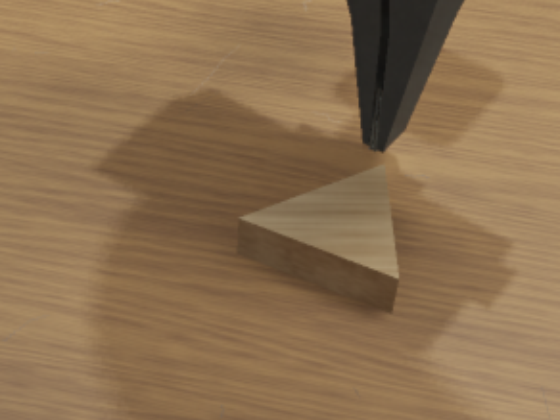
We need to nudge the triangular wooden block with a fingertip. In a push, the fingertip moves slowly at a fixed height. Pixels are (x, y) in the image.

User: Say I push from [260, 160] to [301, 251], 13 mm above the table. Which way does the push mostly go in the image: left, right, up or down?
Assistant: down

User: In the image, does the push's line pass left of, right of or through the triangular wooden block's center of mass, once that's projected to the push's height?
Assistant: Left of it

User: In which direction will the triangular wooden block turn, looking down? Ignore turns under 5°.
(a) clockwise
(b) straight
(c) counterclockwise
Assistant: c
